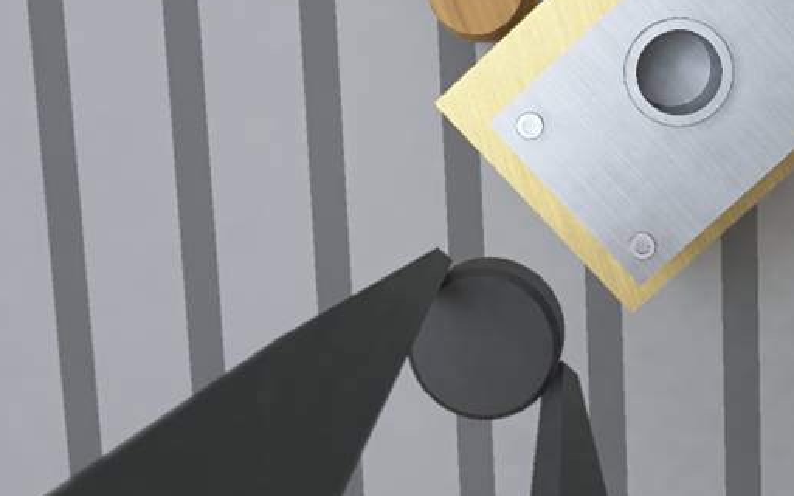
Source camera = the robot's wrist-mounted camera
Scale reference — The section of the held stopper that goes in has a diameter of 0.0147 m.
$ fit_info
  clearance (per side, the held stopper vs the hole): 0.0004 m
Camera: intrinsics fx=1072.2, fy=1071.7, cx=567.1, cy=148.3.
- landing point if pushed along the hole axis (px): (524, 255)
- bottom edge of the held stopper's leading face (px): (507, 344)
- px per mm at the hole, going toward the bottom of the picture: 5.6
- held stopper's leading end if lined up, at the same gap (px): (693, 82)
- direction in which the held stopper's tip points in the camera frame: [0.08, -0.09, 0.99]
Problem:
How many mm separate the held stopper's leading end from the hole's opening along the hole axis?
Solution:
Unclear from nearly end-on: about 31 to 52 mm. A side view would help.
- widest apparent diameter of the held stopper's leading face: 84 px
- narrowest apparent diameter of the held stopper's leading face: 81 px
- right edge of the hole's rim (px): (722, 72)
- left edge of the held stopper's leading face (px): (465, 302)
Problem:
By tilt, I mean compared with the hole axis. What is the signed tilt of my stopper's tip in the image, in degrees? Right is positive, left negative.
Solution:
2°
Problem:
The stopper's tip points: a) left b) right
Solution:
b
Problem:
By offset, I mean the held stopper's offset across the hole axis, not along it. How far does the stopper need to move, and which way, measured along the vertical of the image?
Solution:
33.7 mm toward the top
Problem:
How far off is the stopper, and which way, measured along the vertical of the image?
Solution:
33.7 mm toward the bottom
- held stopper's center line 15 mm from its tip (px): (492, 328)
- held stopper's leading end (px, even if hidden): (506, 303)
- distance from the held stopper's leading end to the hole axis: 43.8 mm
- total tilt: 3°
